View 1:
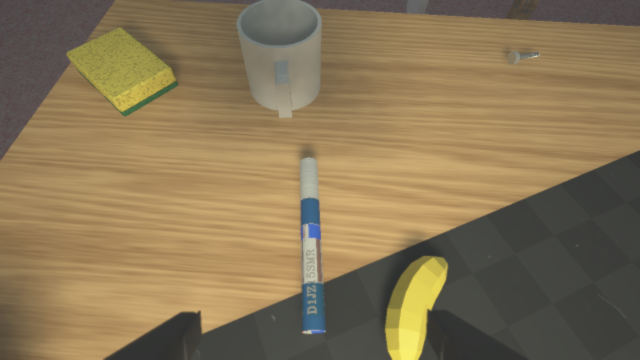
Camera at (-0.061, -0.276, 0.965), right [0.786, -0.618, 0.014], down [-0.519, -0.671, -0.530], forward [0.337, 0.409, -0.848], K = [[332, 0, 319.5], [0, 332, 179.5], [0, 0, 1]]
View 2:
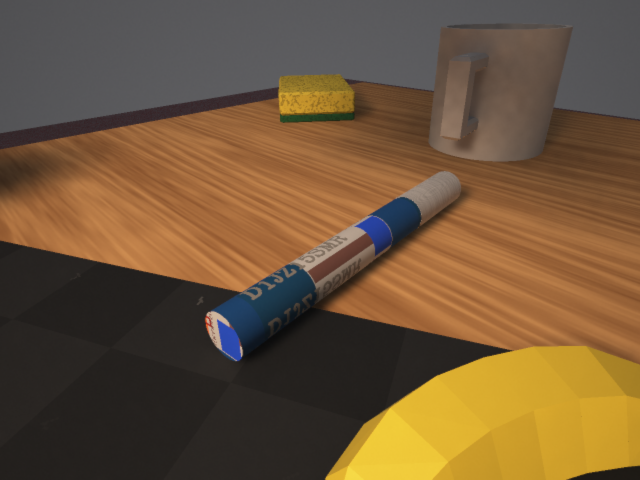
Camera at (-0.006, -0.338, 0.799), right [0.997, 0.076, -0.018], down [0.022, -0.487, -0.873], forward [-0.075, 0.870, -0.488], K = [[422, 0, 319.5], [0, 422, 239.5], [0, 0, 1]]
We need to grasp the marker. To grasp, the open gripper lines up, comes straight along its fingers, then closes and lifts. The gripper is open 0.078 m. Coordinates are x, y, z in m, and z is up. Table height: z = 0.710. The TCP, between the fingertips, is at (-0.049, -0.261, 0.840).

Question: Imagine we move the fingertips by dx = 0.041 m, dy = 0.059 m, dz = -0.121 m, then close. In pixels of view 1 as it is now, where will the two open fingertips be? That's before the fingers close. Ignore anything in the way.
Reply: (259, 249) and (360, 249)

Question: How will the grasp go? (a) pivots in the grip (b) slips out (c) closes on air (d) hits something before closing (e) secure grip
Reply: e
